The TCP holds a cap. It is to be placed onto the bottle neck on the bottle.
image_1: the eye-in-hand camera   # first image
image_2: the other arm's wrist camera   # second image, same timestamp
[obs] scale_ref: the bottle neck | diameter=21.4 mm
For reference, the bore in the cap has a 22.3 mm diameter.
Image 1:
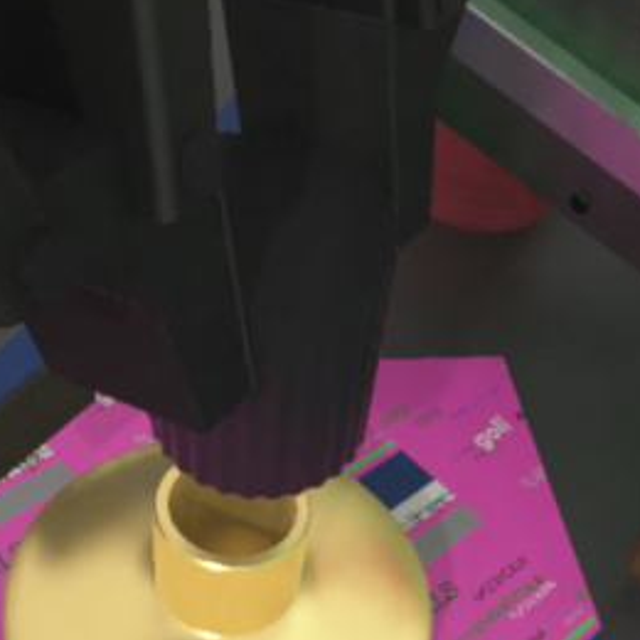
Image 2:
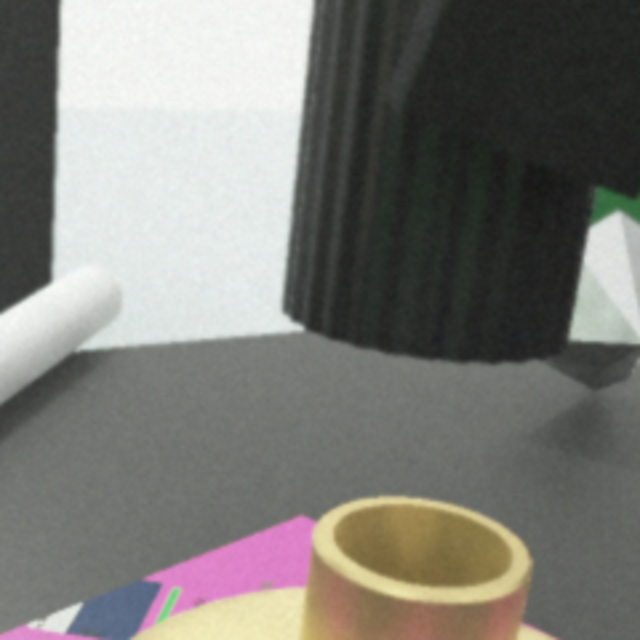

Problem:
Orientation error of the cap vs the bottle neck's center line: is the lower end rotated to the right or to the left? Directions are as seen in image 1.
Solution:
Right

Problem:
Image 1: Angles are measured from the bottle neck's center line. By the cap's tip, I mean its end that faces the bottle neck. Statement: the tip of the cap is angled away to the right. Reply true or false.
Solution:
true

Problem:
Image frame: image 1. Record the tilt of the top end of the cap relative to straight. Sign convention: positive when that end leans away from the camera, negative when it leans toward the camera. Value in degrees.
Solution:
-3°

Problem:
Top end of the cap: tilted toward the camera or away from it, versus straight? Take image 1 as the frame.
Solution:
Toward

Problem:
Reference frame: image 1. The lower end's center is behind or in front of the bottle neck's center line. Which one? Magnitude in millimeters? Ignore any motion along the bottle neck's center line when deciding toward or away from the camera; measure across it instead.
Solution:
2 mm in front
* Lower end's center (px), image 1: (259, 410)
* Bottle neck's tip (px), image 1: (233, 504)
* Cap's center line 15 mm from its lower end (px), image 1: (263, 319)
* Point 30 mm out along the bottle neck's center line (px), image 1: (245, 343)
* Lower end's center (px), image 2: (423, 323)
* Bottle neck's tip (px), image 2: (422, 543)
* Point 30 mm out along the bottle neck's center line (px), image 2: (474, 236)
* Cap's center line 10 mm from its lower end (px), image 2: (440, 210)
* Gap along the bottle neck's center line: 22 mm
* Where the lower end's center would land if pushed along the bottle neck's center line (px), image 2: (390, 538)
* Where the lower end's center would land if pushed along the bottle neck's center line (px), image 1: (248, 519)

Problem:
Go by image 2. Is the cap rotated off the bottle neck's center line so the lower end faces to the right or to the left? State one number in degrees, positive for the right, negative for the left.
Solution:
1
